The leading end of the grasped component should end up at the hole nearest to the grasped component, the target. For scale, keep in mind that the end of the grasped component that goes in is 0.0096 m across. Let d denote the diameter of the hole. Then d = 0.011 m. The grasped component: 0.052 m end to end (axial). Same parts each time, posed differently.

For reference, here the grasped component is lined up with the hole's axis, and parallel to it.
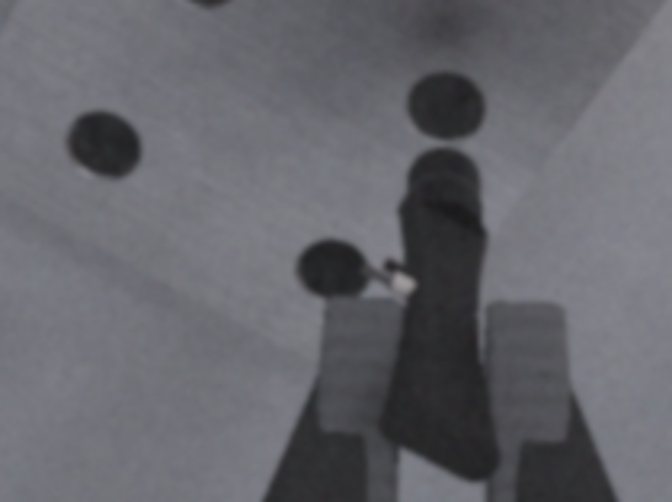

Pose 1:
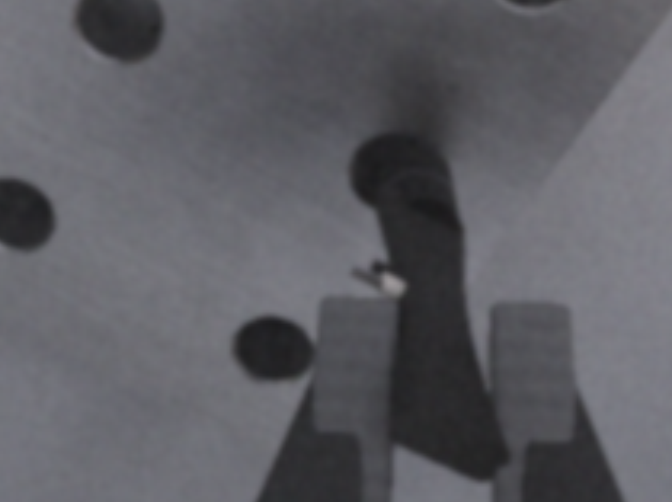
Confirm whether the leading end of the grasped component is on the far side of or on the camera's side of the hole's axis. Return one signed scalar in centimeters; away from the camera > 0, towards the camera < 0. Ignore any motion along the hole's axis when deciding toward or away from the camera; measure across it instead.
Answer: -0.07

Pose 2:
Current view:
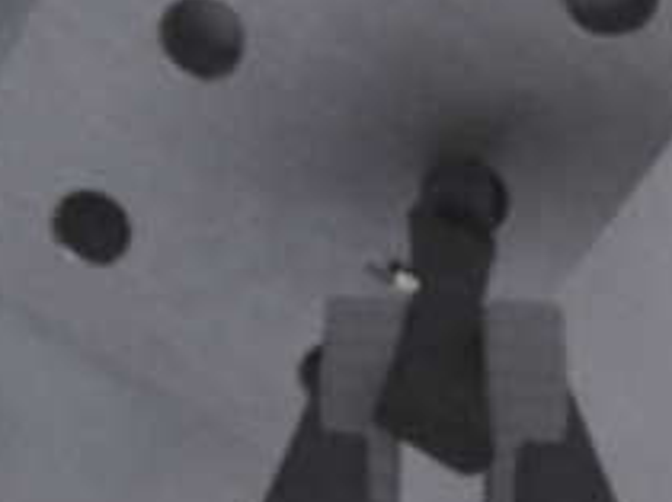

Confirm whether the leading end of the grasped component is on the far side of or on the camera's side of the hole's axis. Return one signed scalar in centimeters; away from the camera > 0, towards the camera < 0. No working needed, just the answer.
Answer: -0.20
